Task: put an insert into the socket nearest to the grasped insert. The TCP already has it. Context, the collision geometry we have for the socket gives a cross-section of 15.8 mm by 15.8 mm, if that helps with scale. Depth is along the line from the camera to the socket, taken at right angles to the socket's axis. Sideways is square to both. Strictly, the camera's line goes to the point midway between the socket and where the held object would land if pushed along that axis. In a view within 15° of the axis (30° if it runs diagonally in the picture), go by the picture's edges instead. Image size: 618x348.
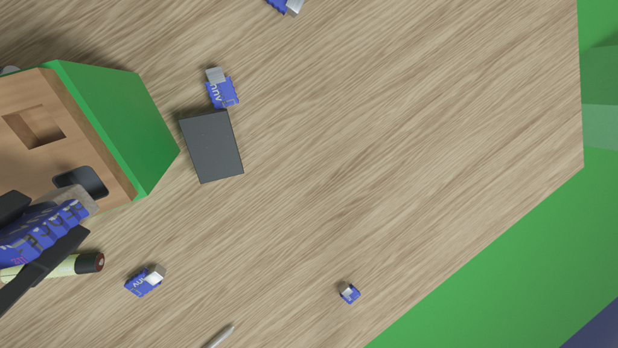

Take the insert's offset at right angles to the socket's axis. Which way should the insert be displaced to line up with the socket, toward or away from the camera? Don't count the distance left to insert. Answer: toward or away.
away

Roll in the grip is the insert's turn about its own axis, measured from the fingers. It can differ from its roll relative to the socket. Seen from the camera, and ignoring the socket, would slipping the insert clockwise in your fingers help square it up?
No

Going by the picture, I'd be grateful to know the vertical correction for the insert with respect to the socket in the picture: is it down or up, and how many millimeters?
Up, 3.2 mm

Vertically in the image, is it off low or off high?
Low

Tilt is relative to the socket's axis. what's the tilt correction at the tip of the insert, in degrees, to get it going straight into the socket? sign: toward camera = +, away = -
-18°
